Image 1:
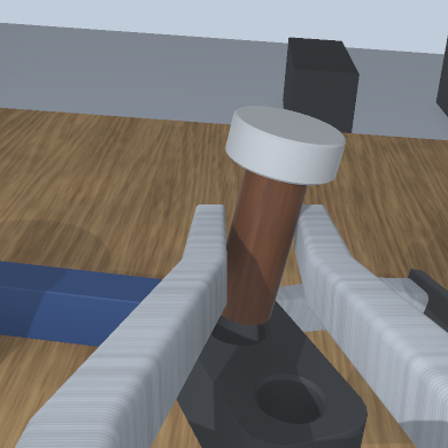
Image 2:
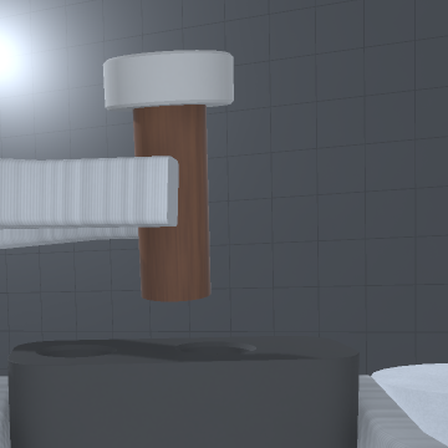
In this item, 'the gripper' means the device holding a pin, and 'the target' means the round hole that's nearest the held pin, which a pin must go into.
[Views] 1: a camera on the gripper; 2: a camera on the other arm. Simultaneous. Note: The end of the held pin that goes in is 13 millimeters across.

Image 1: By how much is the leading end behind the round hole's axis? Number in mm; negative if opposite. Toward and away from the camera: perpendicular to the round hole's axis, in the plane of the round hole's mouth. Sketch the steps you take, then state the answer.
Image 1: leading end at (241, 307), round hole at (237, 326)
Image 2: leading end at (175, 294), round hole at (215, 347)
Let g be the gap along the axis, d the offset away from image 1's camera, and s the offset to the right in image 1
s ≈ 0.4 mm
In image 1 it looks 4.0 mm out along the axis: 0.84 g + 0.54 d = 4.0
In image 2 it looks -7.3 mm across the axis (right is positive): 0.94 d - 0.33 s = -7.3
Solving: g = 9.7 mm, d = -7.6 mm
Answer: -7.6
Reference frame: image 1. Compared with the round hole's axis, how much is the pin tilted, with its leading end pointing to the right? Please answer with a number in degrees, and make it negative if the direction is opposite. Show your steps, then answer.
Leading end at (241, 307)
30 mm back along its center line: (275, 179)
If it were straight, that would be at (259, 177)
The difference has a component of 16.2 px to the right
At about 4.99 px/mm, that's 16.2 / 4.99 = 3.2 mm
Its tail end leans asin(3.2 / 30) = 6° that way, so its leading end points to the left
Answer: -6
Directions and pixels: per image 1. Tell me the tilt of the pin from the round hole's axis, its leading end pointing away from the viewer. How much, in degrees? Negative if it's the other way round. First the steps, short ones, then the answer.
If it were straight, the pin would be seen about 59° from end-on
It's seen about 60° from end-on
Its tail end leans 60 - 59 = 1° away from the viewer, so its leading end points toward the viewer
Answer: -1
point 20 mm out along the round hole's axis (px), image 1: (248, 247)
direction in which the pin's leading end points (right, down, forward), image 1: [-0.22, 0.92, 0.31]
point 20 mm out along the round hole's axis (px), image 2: (215, 238)
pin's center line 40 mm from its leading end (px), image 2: (168, 69)
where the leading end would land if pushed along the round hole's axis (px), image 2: (176, 345)
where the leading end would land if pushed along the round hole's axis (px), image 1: (236, 345)
